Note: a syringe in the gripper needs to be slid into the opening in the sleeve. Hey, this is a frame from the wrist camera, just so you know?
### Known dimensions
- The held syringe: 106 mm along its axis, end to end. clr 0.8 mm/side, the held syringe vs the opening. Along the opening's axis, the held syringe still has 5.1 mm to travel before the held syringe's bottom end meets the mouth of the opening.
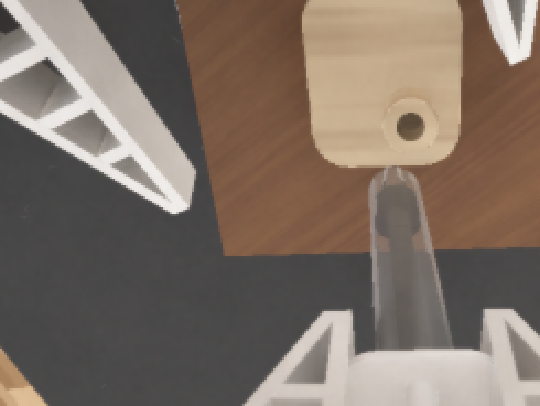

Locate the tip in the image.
[392, 174]

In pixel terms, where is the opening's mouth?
[410, 127]

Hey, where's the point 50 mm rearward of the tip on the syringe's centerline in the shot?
[403, 264]

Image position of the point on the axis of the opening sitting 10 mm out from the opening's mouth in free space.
[411, 139]

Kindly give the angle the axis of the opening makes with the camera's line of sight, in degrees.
17 degrees

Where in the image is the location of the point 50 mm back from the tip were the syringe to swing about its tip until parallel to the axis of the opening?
[394, 264]

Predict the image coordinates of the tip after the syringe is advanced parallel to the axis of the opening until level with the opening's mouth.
[392, 167]

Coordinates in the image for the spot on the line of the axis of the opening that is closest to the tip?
[411, 133]

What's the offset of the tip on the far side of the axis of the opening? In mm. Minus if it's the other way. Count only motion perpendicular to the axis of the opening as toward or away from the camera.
10.3

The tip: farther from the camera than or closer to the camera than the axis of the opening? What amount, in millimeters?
Farther, 10.3 mm

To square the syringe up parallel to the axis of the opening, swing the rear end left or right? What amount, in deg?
Left, 2 degrees
